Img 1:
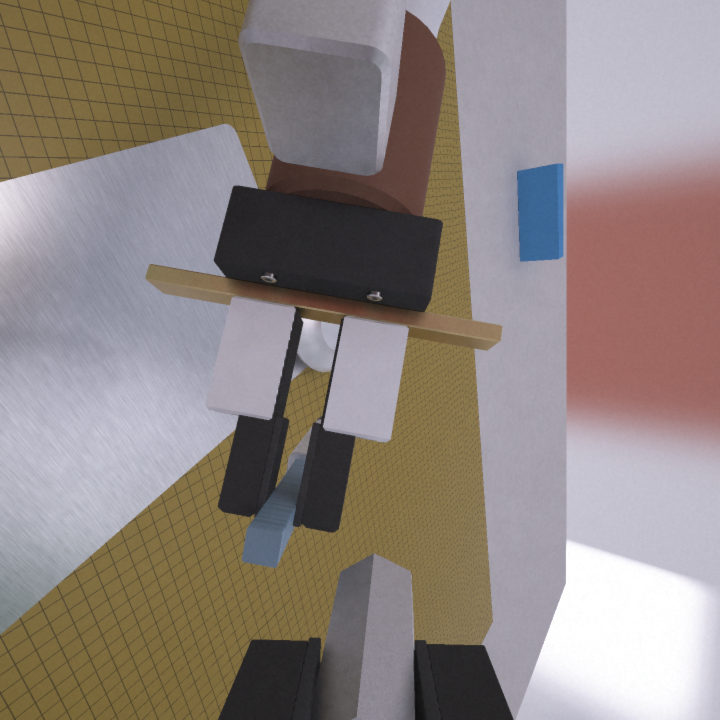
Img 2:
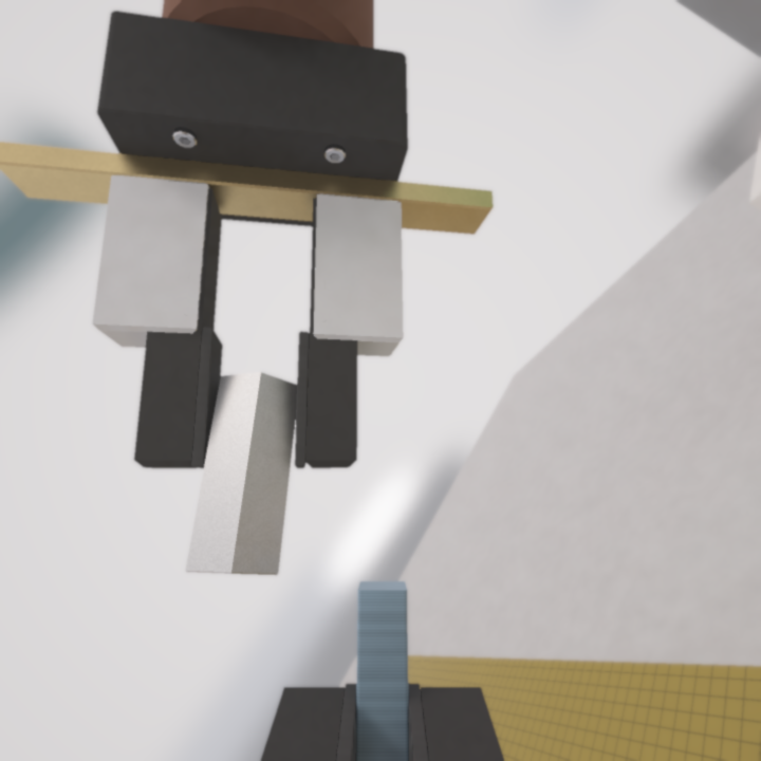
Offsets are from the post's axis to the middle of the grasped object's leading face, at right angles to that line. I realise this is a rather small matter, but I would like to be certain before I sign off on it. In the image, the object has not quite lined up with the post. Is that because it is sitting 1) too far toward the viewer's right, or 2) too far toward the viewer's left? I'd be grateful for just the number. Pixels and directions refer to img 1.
1

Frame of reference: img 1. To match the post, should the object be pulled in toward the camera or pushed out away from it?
Pulled in

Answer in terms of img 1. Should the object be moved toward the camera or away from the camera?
toward the camera

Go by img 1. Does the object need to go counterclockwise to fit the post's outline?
No

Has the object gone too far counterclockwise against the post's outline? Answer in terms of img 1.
Yes

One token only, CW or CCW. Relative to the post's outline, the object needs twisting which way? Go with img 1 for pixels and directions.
CW

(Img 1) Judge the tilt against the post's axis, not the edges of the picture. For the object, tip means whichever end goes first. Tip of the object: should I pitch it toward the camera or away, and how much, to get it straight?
Away, 9°

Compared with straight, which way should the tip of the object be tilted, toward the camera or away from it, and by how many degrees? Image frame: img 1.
Away from the camera, 9°
